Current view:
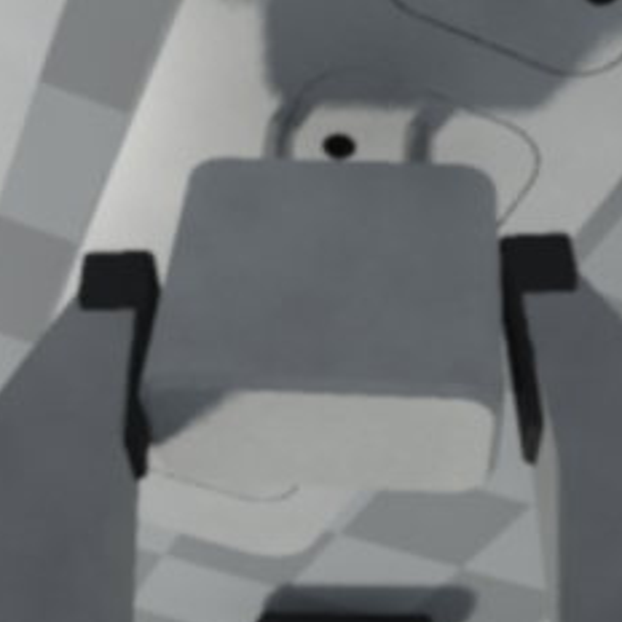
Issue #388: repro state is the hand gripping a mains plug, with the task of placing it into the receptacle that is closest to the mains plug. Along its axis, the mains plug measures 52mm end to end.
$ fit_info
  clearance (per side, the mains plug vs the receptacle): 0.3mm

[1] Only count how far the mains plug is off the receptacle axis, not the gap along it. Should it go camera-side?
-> No.
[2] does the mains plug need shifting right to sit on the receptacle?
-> yes
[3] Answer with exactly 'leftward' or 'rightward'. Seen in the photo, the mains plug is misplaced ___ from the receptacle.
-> leftward
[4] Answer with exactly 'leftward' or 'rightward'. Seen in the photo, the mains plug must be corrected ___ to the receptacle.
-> rightward
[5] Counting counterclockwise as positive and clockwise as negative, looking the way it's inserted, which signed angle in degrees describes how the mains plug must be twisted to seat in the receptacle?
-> -25°
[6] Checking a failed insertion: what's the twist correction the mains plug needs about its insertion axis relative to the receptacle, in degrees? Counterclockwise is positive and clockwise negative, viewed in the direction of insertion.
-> -25°
